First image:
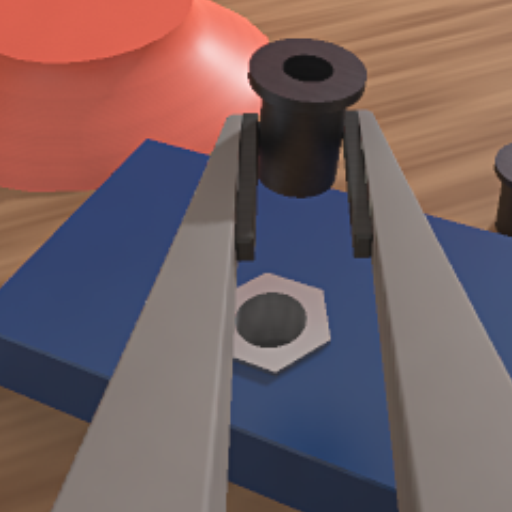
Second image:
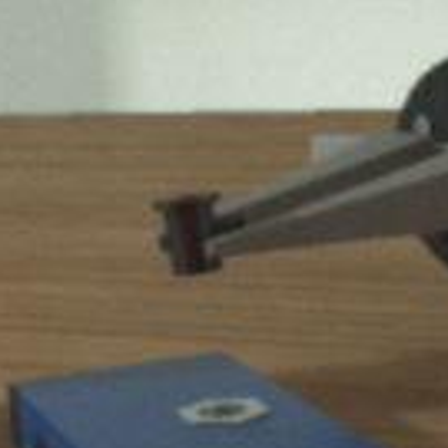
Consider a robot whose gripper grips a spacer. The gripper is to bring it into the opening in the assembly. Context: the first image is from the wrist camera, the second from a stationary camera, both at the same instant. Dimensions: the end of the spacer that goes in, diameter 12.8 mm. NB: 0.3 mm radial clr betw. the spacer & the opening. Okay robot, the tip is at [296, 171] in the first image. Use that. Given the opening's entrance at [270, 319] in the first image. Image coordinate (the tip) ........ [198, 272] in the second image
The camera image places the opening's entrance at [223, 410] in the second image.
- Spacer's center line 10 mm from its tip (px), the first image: [302, 120]
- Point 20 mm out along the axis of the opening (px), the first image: [265, 240]
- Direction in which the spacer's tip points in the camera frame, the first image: [-0.09, 0.79, 0.60]
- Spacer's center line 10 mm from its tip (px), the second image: [192, 233]
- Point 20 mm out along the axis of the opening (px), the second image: [217, 333]
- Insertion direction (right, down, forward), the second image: [0.07, 0.98, 0.17]
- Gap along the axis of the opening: 0.035 m
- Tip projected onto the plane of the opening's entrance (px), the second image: [208, 407]
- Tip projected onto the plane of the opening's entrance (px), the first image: [301, 319]
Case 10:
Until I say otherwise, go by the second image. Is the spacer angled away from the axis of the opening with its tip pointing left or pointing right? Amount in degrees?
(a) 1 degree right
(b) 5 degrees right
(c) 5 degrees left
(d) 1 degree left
b
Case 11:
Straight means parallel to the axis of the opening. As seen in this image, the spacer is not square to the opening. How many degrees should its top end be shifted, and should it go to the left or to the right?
5 degrees, to the right
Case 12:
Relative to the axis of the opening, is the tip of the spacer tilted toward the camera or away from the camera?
Toward
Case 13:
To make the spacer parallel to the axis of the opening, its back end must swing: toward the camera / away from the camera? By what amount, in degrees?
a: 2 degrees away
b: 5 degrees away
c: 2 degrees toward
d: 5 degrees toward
d
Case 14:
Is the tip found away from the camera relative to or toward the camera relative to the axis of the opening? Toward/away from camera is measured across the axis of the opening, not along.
Away
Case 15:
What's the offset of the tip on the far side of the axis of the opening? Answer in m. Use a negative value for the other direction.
+0.004
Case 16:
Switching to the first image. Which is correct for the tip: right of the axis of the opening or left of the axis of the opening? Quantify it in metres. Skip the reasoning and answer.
0.006 m right
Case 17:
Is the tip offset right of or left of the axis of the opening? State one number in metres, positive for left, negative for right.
-0.006
